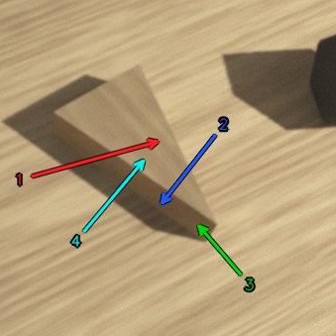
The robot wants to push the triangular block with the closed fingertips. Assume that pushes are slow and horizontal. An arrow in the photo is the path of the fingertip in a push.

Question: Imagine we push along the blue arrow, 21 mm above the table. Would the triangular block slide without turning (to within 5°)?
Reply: No.
